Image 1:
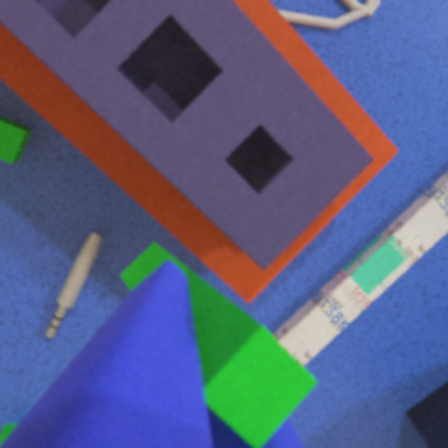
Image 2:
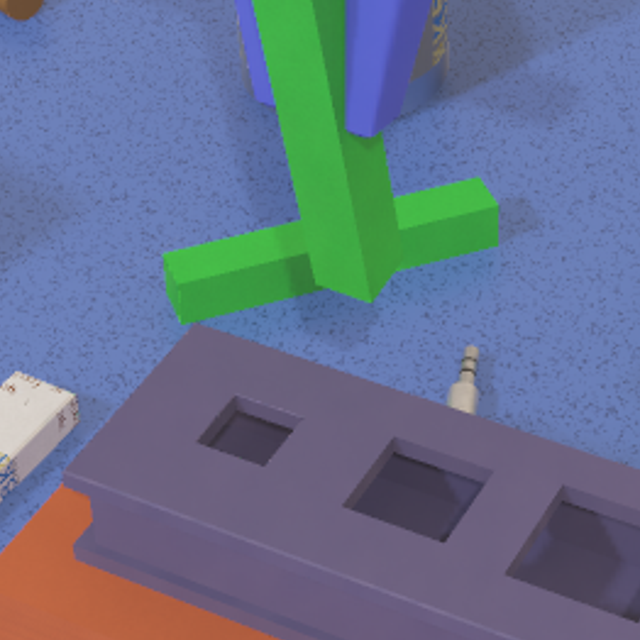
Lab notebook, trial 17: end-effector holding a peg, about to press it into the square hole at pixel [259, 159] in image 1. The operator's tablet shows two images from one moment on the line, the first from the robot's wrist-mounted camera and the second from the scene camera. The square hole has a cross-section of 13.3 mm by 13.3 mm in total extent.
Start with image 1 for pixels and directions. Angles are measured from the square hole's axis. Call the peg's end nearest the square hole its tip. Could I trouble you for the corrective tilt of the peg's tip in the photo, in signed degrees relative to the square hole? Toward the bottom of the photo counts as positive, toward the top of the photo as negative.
-6°

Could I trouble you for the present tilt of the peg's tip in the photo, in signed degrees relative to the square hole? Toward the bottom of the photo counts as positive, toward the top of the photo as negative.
+6°

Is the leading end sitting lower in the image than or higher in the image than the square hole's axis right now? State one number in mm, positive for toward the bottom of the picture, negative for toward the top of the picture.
28

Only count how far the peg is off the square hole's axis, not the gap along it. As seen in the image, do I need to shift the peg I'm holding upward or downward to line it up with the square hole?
upward

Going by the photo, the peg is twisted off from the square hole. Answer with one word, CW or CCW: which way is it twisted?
CW

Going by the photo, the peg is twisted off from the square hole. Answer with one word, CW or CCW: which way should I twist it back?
CCW
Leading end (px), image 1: [153, 273]
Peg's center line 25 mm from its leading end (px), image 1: [174, 296]
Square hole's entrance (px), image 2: [249, 429]
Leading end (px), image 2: [360, 272]
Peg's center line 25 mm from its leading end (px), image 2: [340, 173]
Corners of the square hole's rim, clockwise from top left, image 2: [235, 394], [303, 417], [264, 466], [195, 441]
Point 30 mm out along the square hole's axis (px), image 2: [239, 291]
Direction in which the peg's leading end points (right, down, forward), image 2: [0.16, 0.64, 0.75]
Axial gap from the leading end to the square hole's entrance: 5 mm
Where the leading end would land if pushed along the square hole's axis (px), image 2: [360, 295]
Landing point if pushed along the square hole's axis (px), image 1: [152, 267]

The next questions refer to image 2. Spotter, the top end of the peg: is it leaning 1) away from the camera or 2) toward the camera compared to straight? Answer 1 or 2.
2

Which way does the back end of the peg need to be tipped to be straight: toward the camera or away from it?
The back end needs to be tipped away from the camera.
